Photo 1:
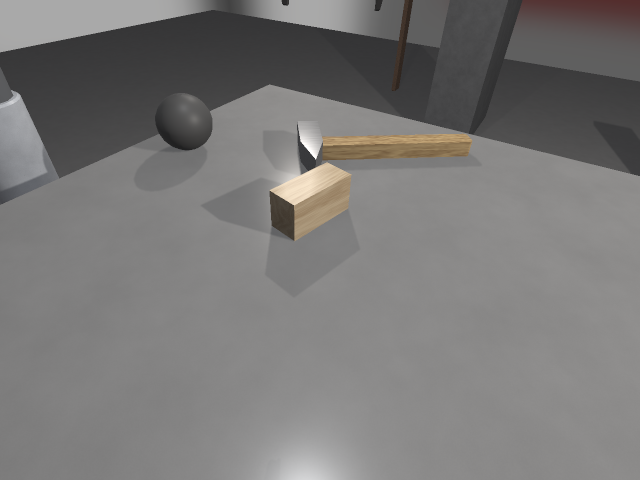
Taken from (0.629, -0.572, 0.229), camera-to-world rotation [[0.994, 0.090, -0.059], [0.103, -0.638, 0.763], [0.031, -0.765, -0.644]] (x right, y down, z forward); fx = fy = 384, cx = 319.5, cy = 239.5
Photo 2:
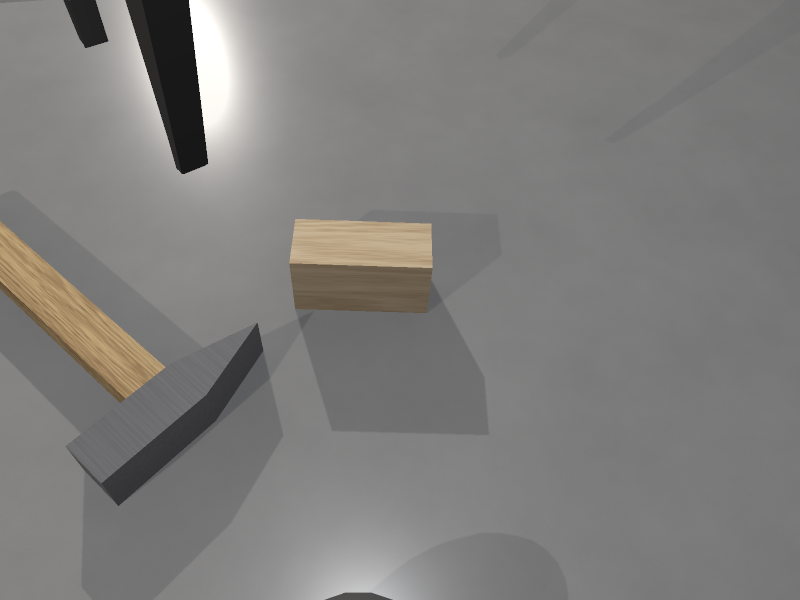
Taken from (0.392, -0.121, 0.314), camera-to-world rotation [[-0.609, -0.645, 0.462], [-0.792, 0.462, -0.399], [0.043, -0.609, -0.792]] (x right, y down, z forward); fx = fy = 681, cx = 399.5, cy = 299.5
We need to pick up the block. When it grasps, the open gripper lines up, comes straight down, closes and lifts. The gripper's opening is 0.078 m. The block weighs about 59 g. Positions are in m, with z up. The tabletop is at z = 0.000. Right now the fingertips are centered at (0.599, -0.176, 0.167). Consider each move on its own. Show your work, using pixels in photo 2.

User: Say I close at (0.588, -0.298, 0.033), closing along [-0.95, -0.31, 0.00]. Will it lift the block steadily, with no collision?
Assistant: Open fingertips: (359, 205) and (475, 266)
Their height above the table: 0.033 m
Way in: clear.
The fingers overlap it by 0.007 m from their tips.
They meet a corner or a slope.
That's too steep for friction to hold.
Answer: No

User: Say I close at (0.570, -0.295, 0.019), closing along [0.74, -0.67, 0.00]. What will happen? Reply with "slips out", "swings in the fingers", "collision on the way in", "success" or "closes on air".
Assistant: Open fingertips: (425, 329) and (432, 223)
Their height above the table: 0.019 m
Way in: clear.
The fingers overlap it by 0.021 m from their tips.
Width at the pads: 0.032 m
Once gripped, the pads press on it head-on.
Weight: about 59 g
Center of mass: (362, 266), 0.037 m horizontally from the middle of where it's gripped
The pads can hold that.
Answer: success

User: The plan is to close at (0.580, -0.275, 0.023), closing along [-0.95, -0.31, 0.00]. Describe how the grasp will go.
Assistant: Open fingertips: (335, 242) and (450, 306)
Their height above the table: 0.023 m
Way in: a finger hits the block at (328, 225).
Answer: A finger hits the block on the way in.

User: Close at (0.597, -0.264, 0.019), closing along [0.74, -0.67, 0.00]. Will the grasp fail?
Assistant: Open fingertips: (348, 323) and (364, 218)
Their height above the table: 0.019 m
Way in: clear.
The fingers overlap it by 0.021 m from their tips.
Width at the pads: 0.032 m
Once gripped, the pads press on it head-on.
Weight: about 59 g
Center of mass: (362, 266), 0.003 m horizontally from the middle of where it's gripped
The pads can hold that.
Answer: No
